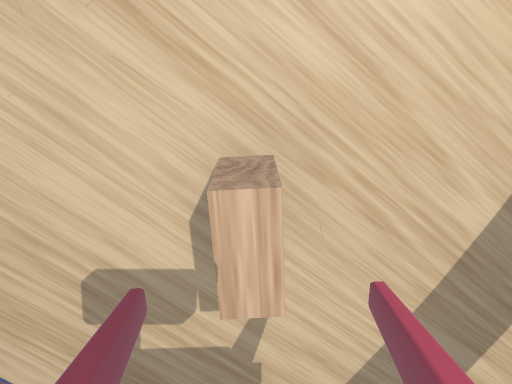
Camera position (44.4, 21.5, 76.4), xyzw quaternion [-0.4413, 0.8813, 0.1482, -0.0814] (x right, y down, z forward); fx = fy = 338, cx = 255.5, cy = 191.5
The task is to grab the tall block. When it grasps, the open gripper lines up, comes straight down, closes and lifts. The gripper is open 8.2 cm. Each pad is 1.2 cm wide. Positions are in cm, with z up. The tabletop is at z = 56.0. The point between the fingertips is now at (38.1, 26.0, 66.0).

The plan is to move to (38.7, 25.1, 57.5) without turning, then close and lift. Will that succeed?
Yes.
